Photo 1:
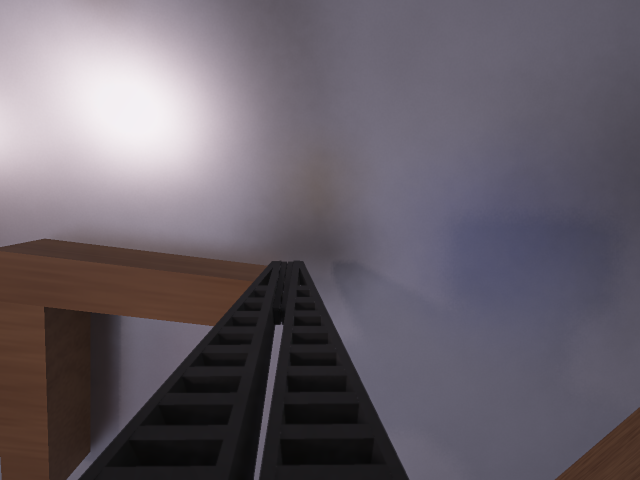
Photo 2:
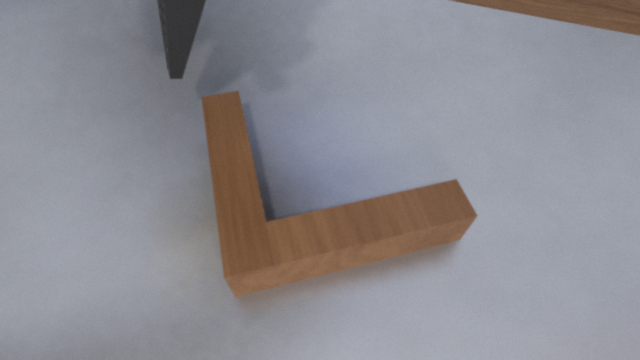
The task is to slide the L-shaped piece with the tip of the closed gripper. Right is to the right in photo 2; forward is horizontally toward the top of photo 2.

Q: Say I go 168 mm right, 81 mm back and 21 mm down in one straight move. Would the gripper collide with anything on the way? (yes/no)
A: yes
